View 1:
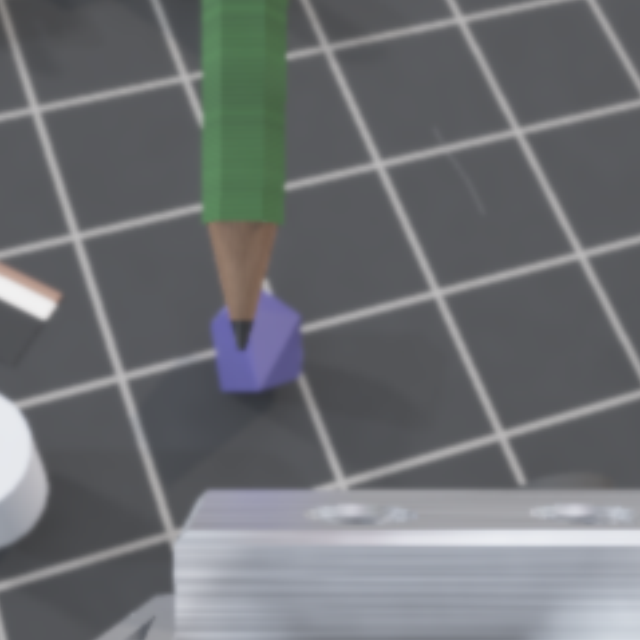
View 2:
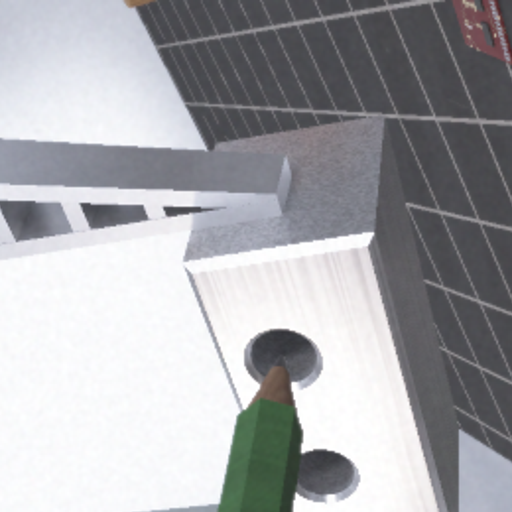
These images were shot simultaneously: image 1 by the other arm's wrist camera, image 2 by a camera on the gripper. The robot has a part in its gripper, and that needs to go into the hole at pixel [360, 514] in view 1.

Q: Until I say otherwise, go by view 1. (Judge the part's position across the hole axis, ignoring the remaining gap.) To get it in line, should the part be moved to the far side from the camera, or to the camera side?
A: To the camera side, 6 mm.

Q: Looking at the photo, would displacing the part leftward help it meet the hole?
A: No
